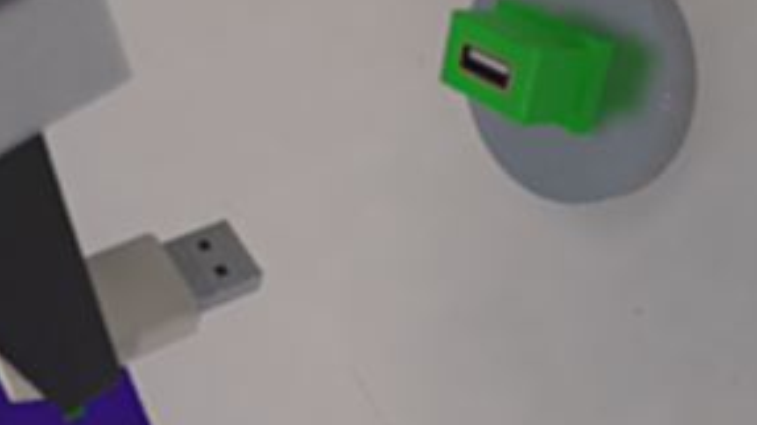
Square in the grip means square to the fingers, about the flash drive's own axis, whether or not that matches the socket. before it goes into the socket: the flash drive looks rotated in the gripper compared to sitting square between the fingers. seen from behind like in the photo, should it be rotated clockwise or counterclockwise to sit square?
counterclockwise
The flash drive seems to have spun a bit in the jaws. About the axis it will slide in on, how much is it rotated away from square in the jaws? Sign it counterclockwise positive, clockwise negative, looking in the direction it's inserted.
-11°
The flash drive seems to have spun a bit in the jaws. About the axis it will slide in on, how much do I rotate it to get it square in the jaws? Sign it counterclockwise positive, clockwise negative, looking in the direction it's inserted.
11°
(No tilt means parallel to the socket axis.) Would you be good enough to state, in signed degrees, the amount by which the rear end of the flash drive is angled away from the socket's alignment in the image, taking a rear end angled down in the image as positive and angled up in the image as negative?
+7°
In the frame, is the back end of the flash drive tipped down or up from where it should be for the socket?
down
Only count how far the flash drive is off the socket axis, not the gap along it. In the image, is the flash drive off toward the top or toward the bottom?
Bottom
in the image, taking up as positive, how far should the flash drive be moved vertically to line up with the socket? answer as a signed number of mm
+24 mm
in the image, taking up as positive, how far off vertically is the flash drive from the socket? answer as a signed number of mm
-24 mm
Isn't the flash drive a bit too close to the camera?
No
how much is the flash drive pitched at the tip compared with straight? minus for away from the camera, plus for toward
+4°
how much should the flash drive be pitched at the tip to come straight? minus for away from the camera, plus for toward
-4°
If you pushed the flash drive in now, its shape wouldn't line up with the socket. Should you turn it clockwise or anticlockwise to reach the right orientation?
Turn it anticlockwise.
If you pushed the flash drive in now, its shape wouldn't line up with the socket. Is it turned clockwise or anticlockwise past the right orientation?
It's turned clockwise past it.
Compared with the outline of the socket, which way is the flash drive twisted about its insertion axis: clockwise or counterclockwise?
It's twisted clockwise.
